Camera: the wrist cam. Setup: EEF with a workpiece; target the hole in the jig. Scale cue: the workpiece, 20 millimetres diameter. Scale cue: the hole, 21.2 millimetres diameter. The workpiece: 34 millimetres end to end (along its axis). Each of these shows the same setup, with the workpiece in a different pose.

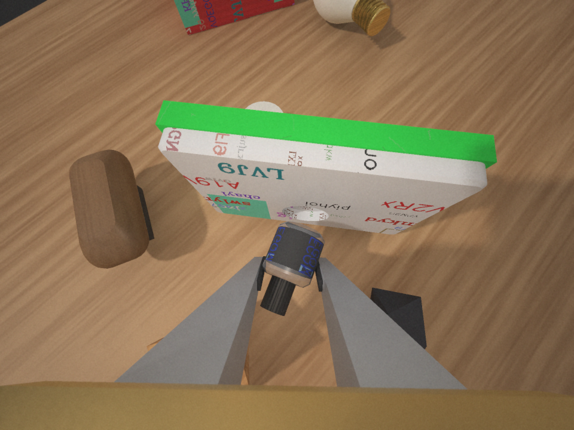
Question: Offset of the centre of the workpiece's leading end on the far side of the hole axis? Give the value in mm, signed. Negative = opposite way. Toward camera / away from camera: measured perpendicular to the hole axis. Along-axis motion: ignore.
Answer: -7

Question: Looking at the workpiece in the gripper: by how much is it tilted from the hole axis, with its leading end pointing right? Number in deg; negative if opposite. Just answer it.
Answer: 14
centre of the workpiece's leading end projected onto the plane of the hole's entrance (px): (305, 209)
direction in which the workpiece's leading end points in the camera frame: [0.37, -0.89, 0.27]

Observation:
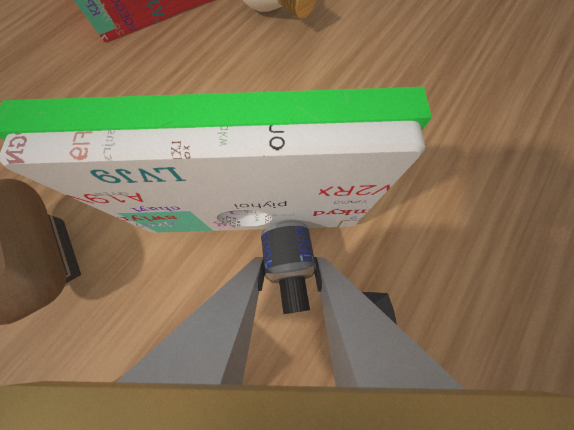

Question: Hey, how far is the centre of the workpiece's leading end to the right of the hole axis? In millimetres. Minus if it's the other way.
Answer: 16

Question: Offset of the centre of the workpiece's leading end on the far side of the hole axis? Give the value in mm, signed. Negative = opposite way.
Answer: 8

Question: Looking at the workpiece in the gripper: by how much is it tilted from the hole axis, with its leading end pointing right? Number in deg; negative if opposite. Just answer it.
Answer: -6
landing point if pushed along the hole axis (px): (284, 224)
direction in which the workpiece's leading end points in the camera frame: [-0.14, -0.91, 0.38]

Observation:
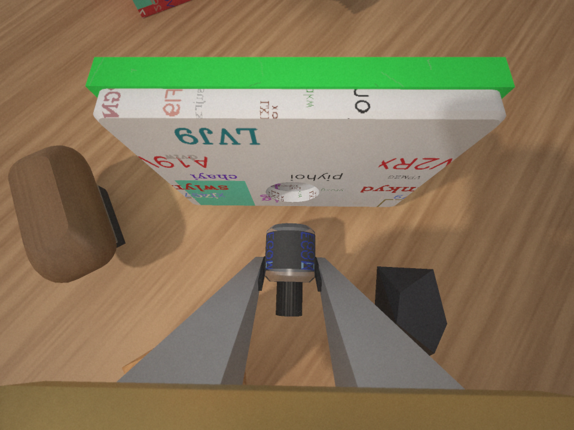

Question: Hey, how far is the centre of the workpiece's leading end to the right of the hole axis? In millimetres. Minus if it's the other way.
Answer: -1

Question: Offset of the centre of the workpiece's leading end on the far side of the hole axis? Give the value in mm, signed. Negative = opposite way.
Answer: 8

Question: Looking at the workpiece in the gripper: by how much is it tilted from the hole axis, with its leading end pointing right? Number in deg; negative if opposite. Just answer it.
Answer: 1
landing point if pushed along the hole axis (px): (291, 200)
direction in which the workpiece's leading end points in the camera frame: [0.03, -0.96, 0.28]

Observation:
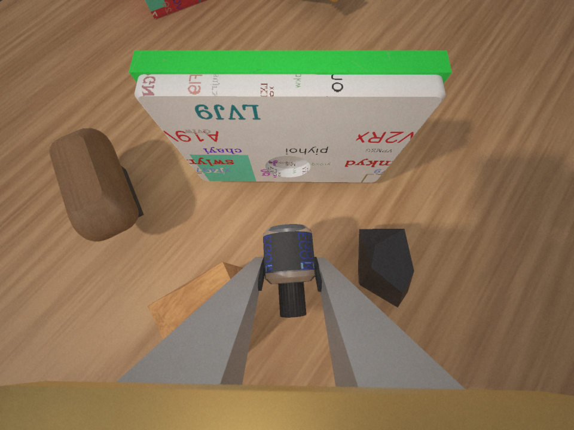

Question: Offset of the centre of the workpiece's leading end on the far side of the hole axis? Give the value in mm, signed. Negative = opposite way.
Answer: -5

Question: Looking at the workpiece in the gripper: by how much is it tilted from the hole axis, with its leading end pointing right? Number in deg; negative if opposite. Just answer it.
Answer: -5
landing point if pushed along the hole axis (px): (287, 162)
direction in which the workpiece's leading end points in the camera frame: [-0.07, -0.96, 0.25]

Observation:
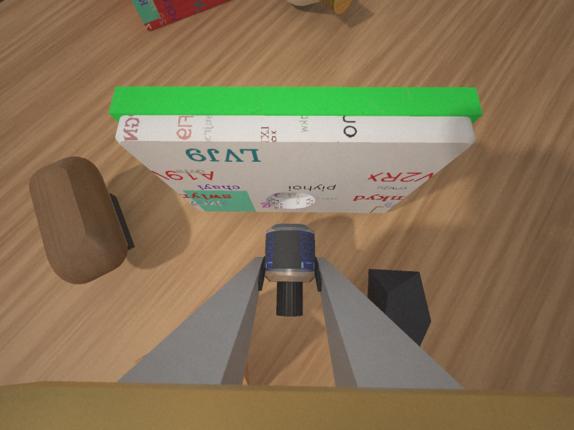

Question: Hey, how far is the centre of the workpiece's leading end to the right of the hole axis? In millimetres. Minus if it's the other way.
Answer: 0

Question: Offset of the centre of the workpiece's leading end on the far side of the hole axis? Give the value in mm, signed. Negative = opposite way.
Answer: 0

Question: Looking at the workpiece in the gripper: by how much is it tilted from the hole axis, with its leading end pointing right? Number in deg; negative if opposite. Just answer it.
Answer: 0
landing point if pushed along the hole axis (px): (290, 201)
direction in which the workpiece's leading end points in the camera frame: [0.01, -0.96, 0.29]
